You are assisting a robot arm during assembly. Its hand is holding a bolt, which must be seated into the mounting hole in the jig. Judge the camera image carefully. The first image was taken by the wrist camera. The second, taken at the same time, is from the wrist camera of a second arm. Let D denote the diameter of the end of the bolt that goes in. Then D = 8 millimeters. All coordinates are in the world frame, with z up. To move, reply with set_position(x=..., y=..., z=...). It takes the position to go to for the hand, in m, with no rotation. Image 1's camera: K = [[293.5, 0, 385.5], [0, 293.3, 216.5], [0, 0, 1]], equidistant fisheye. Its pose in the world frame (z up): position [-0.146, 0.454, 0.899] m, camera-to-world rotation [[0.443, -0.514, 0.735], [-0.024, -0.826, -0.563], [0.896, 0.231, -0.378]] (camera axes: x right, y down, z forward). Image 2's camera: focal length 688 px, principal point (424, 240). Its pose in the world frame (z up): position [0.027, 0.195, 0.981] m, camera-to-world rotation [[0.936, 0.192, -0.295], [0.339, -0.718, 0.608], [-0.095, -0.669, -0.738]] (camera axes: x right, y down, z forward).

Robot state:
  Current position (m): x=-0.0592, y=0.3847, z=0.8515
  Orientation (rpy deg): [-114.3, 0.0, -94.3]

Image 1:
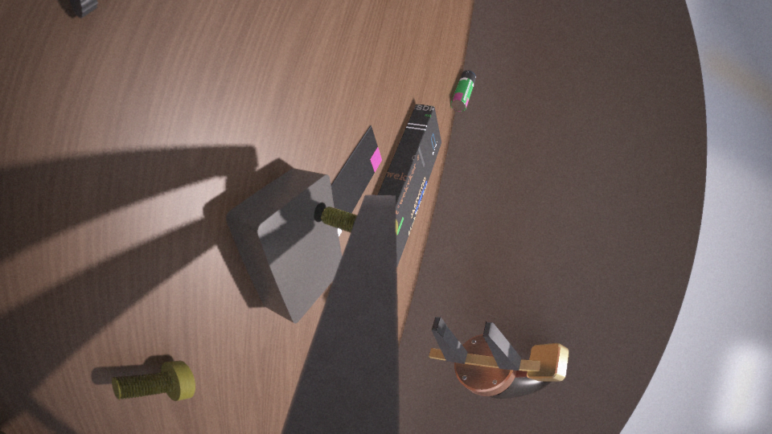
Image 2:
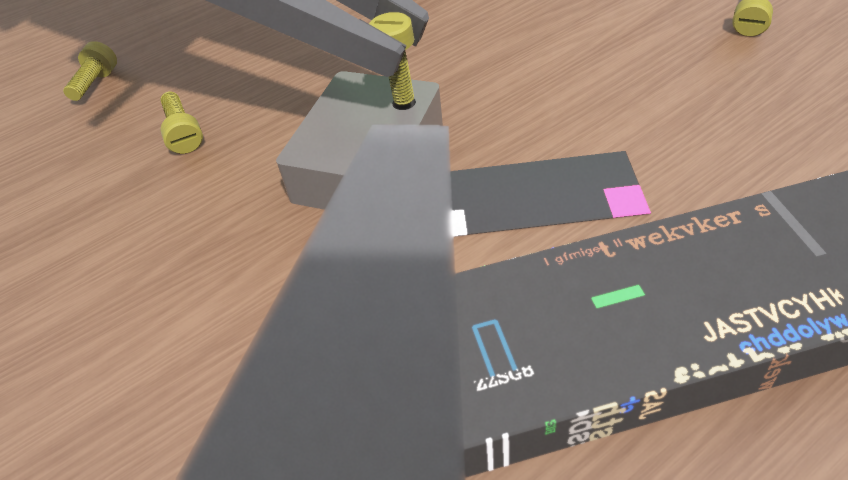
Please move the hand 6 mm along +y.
set_position(x=-0.0592, y=0.3907, z=0.8515)
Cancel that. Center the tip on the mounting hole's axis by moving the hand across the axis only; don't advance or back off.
set_position(x=-0.0599, y=0.3858, z=0.8515)
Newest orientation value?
[-114.3, 0.0, -94.3]
